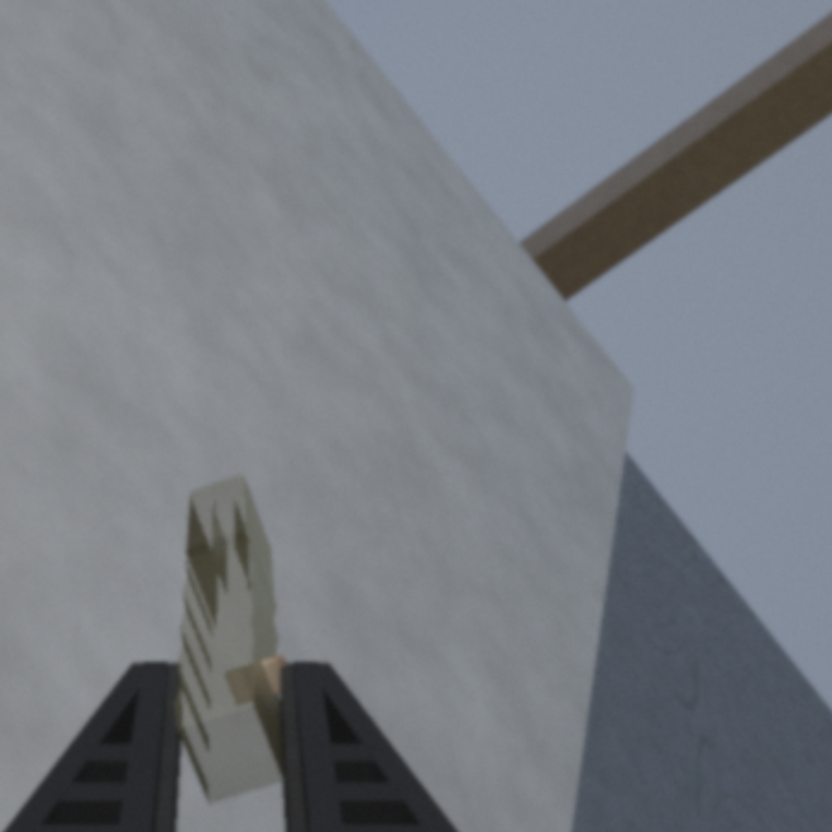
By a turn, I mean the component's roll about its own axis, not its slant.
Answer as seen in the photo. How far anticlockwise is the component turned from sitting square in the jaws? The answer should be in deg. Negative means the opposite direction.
19
